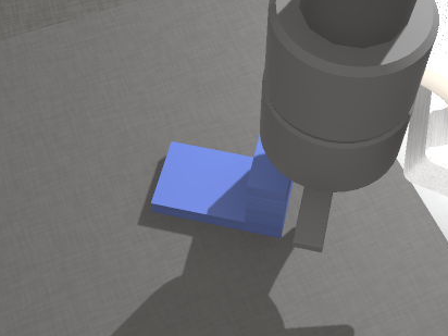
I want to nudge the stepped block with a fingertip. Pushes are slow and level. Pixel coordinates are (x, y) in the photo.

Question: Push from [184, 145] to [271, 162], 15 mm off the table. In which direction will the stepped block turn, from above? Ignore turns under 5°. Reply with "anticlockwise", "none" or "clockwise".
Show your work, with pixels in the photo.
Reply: In the photo, it goes mostly right.
The center of mass is at [249, 181].
The push's line passes above the center of mass.
Pushing right, above the center of mass, turns it clockwise.
Answer: clockwise
